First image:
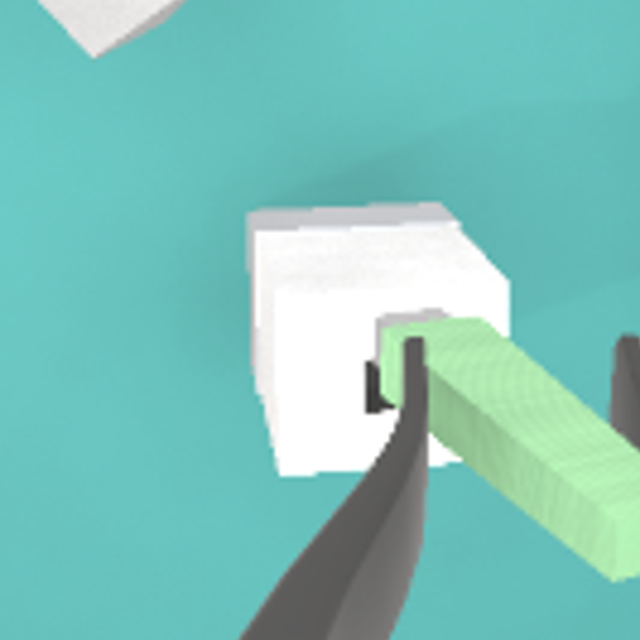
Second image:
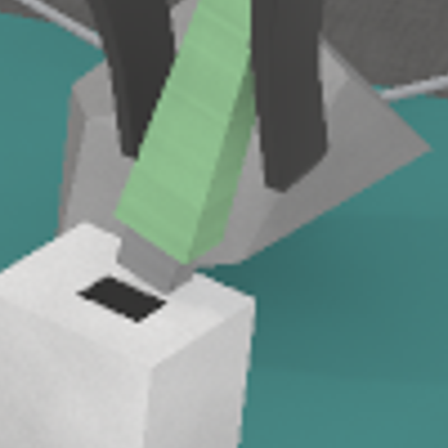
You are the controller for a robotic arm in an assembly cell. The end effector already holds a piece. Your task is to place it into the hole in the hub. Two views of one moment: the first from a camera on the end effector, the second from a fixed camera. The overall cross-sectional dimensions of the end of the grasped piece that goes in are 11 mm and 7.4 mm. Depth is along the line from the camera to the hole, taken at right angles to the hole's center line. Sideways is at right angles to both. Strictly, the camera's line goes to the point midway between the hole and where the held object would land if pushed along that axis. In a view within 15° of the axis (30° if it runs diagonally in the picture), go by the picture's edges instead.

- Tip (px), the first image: [404, 332]
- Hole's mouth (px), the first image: [404, 384]
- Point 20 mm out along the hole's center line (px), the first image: [432, 438]
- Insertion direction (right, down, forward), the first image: [-0.09, -0.21, 0.97]
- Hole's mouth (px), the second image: [122, 298]
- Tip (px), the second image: [153, 271]
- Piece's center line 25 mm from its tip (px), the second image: [191, 157]
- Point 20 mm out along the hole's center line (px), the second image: [133, 195]
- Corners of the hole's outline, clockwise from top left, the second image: [78, 294], [108, 275], [167, 302], [137, 321]
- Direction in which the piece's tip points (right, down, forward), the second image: [-0.14, 0.78, 0.61]
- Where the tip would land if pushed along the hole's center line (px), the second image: [152, 278]
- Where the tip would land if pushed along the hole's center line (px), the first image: [403, 330]

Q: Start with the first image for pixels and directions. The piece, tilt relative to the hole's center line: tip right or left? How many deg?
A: 10° left

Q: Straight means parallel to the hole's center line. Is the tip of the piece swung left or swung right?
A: It's swung left.

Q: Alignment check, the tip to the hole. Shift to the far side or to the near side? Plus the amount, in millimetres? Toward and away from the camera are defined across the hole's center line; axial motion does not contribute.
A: 8.1 mm to the far side

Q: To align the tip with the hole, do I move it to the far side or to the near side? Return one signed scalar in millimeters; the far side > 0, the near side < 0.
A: 8.1

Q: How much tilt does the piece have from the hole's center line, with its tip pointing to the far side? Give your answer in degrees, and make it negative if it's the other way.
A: -6
